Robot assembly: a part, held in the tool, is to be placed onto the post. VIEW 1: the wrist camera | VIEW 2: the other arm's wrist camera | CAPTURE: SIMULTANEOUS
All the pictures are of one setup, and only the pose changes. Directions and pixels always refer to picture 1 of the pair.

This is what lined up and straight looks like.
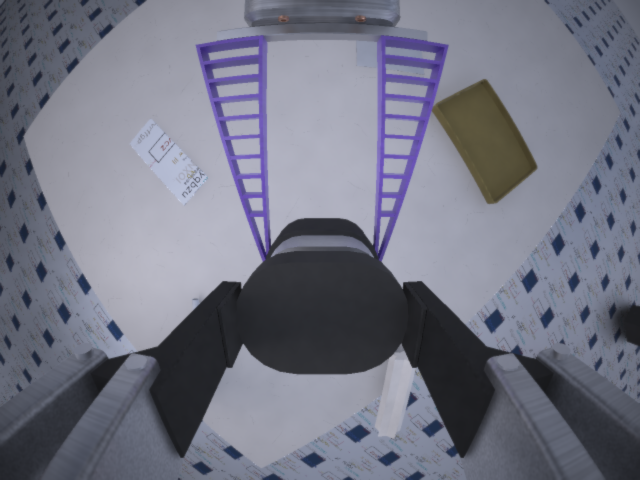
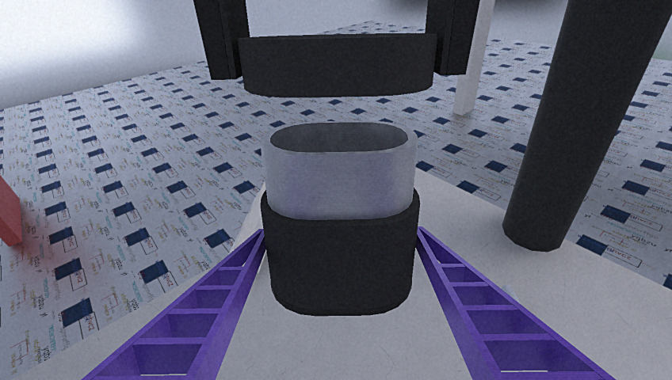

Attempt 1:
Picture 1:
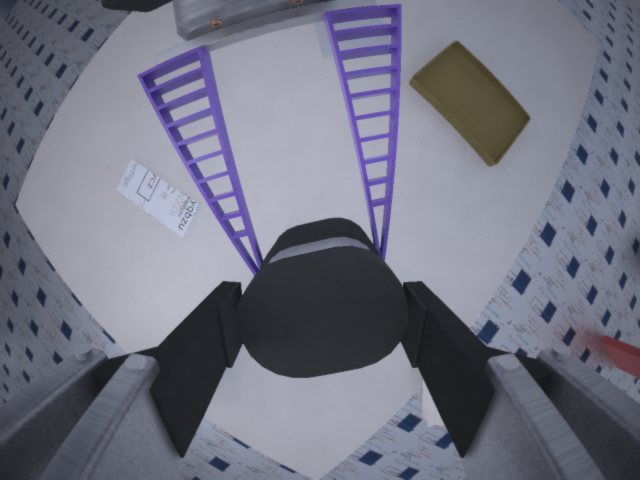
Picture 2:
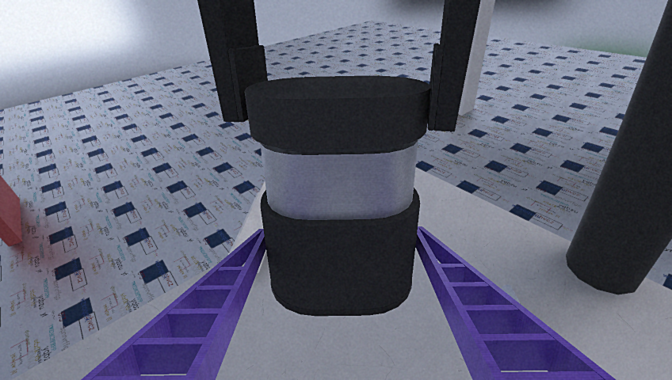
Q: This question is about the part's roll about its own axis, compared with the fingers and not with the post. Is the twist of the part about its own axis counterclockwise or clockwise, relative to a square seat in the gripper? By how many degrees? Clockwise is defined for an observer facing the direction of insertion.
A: 12.9° counterclockwise
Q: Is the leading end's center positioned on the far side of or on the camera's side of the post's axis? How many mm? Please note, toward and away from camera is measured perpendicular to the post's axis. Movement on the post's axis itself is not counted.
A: 0.4 mm to the far side
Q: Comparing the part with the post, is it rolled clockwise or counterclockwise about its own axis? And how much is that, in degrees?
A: 0.0°

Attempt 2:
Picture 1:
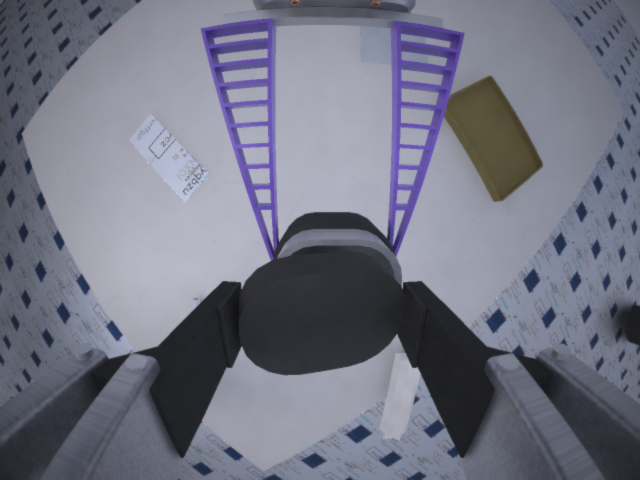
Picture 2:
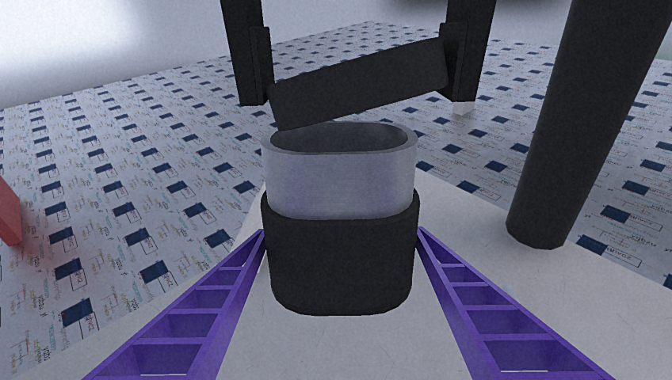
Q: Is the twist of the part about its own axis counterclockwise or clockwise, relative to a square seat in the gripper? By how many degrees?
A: 1.2° clockwise
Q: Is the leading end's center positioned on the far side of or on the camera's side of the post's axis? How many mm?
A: 3.5 mm to the far side
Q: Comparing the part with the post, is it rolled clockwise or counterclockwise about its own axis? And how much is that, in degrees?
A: 0.0°

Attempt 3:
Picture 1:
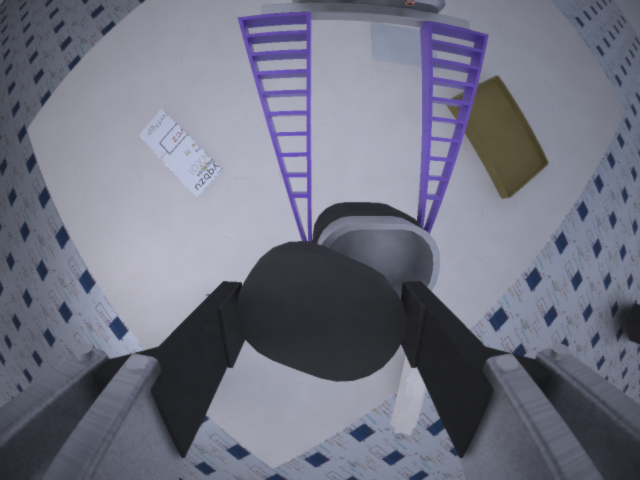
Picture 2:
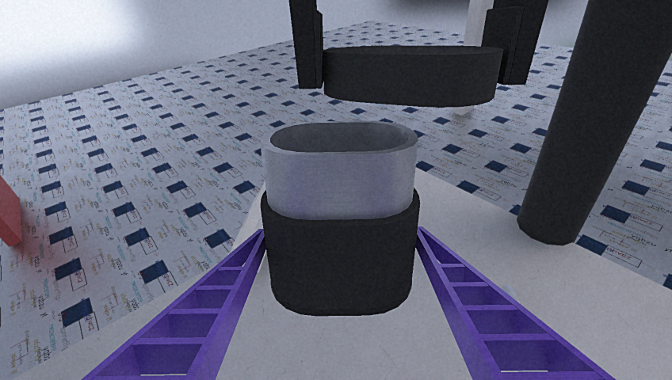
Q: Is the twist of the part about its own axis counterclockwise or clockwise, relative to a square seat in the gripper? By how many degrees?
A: 24.8° clockwise
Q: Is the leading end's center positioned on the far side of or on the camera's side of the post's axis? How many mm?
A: 3.3 mm to the far side
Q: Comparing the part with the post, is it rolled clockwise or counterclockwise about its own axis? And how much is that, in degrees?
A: 24.8° clockwise

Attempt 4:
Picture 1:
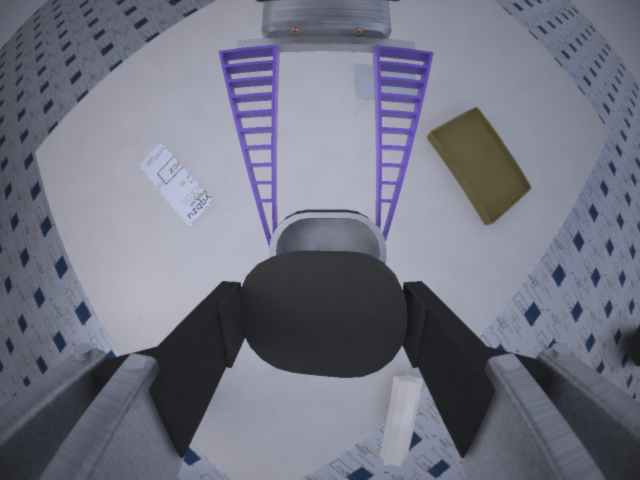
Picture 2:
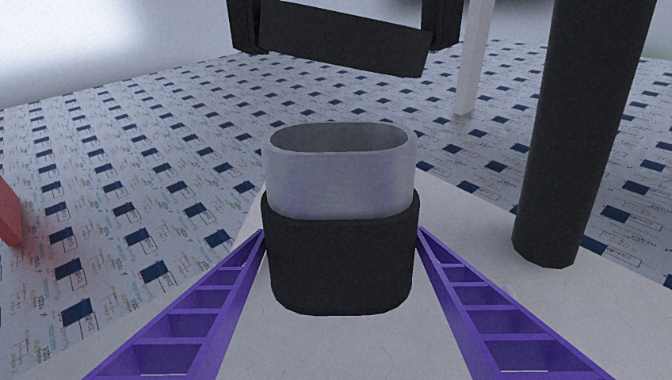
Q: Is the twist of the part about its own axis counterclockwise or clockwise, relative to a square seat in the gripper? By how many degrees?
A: 0.0°
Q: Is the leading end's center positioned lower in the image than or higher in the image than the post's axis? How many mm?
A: 16.3 mm lower
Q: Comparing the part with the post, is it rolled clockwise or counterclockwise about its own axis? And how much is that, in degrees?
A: 0.0°

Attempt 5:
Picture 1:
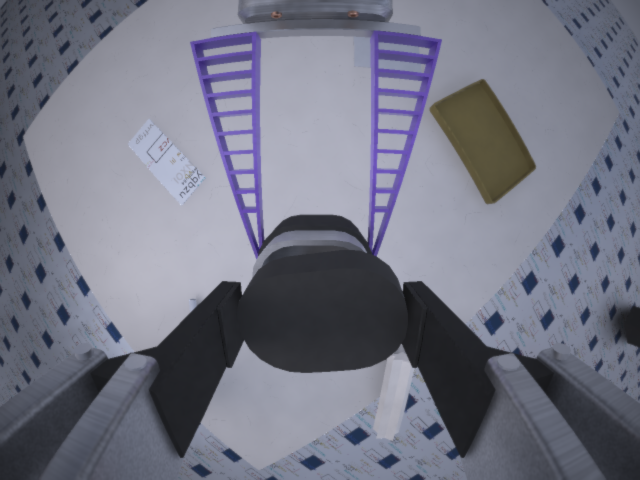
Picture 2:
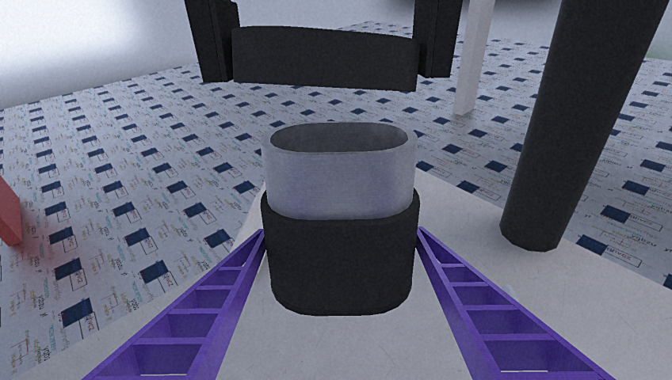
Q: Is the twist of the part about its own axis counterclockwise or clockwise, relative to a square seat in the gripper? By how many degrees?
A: 9.2° counterclockwise
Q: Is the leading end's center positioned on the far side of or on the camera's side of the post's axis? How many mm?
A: 2.2 mm to the far side
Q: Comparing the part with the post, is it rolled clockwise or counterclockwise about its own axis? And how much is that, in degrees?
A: 8.9° counterclockwise
